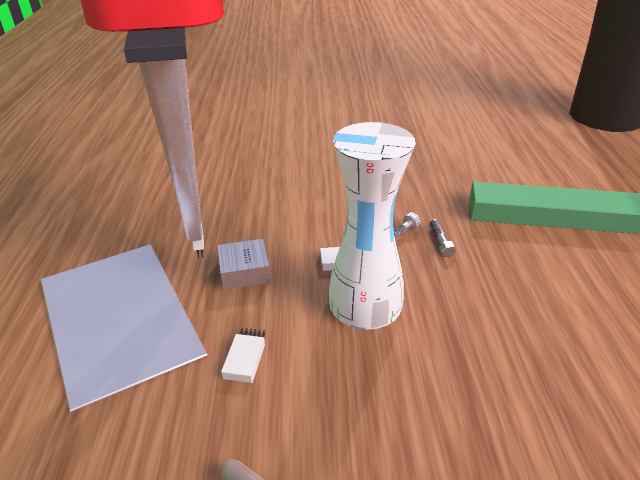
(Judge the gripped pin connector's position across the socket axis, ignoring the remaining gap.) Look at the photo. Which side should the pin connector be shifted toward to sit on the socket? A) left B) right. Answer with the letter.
B
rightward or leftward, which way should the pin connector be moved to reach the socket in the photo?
rightward
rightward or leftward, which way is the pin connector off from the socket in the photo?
leftward
